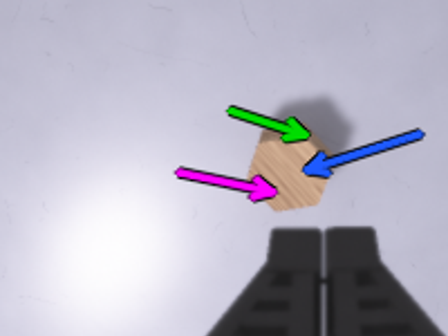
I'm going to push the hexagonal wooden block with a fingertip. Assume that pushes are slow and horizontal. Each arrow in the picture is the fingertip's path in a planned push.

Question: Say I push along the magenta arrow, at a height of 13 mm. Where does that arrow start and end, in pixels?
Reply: From (179, 172) to (272, 191)

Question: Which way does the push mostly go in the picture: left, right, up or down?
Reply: right

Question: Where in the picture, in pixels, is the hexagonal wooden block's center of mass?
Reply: (289, 167)

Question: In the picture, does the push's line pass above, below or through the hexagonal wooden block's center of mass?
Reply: Below it

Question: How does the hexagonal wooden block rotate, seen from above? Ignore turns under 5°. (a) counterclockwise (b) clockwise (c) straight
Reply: a
